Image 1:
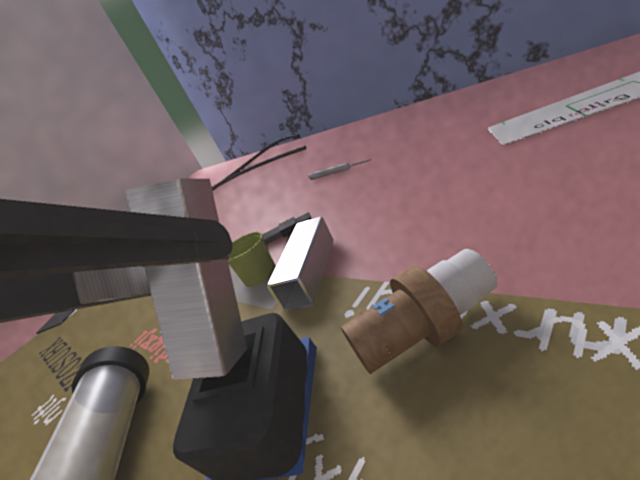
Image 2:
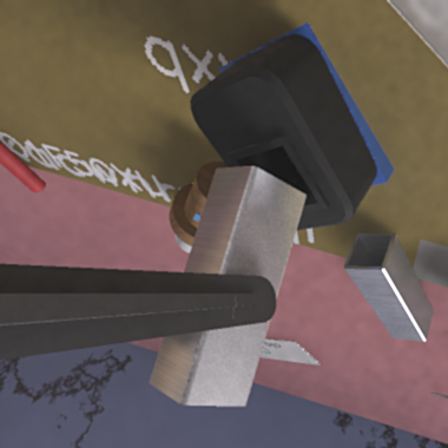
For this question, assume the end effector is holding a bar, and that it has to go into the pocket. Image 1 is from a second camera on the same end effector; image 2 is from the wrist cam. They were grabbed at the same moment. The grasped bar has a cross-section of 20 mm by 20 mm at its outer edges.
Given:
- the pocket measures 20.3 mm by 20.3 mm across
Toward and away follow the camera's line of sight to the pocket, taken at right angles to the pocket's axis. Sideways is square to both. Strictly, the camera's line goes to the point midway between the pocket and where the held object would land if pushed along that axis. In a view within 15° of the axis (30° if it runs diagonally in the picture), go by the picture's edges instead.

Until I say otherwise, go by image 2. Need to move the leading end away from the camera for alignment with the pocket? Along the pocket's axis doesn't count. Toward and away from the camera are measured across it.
yes

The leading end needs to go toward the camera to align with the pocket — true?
no

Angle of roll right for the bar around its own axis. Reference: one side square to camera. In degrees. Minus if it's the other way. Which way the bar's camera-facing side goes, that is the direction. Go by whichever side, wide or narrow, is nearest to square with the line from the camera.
+33

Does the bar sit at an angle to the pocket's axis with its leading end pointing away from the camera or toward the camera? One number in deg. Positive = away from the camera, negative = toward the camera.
-23

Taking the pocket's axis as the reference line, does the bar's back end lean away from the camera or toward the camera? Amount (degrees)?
23 degrees away

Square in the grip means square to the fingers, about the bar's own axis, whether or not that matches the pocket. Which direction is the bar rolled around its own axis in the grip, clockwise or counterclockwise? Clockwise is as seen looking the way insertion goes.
counterclockwise

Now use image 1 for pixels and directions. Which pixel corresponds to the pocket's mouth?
(228, 361)

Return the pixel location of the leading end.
(211, 362)

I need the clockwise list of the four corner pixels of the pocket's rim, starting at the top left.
(212, 344), (256, 332), (247, 381), (198, 392)

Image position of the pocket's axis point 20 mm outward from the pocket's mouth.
(195, 330)

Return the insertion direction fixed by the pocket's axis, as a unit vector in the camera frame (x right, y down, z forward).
[0.43, 0.72, 0.55]

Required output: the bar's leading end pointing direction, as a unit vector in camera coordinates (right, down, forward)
[0.18, 0.97, 0.14]

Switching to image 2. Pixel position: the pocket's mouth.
(277, 181)

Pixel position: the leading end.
(261, 182)

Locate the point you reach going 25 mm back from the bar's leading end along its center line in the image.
(237, 263)

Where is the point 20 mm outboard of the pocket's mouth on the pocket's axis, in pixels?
(242, 222)

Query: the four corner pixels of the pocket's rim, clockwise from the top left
(236, 160), (282, 145), (318, 202), (273, 211)

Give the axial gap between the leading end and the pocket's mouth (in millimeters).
7

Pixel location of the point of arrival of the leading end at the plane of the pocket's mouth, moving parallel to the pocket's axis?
(273, 169)

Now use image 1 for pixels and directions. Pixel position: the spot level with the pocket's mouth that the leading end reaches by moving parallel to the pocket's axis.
(222, 372)

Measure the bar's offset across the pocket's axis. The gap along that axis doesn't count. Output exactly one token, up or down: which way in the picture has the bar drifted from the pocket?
down

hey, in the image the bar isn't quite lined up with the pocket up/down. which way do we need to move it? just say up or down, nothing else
up
